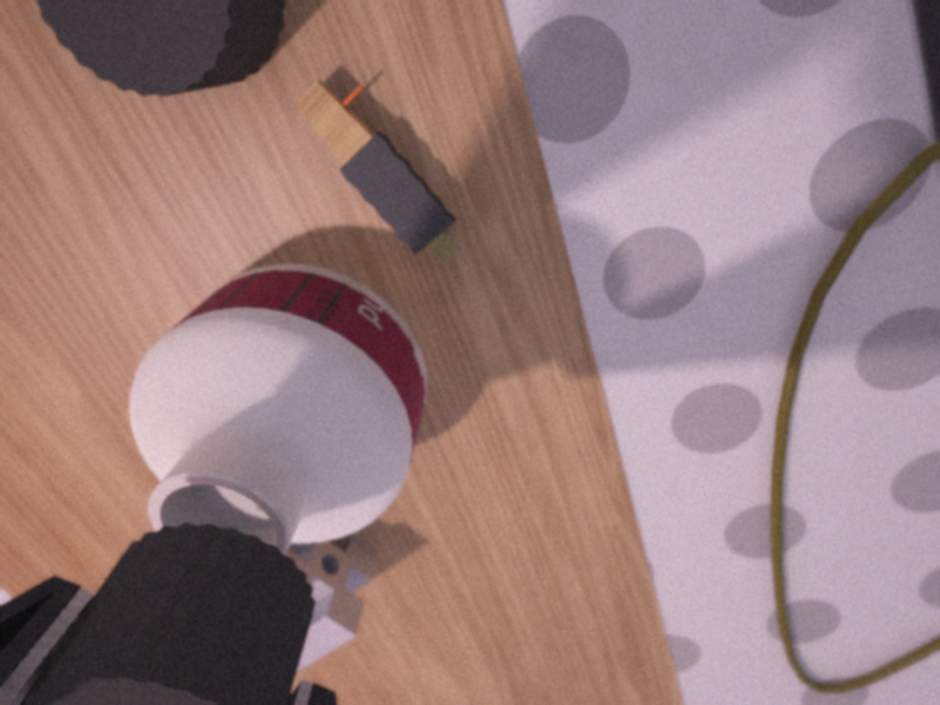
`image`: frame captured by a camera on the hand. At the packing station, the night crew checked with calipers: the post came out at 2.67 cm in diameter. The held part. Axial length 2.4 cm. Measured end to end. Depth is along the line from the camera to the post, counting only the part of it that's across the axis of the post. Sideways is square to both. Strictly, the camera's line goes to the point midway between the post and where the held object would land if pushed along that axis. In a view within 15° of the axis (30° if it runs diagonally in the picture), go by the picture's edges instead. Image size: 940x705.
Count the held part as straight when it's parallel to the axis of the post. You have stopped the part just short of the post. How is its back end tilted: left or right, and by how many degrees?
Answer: Right, 2.7°
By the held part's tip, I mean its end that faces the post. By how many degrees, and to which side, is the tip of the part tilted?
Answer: 2.7° to the left
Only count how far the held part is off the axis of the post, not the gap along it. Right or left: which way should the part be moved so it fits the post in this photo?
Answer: left
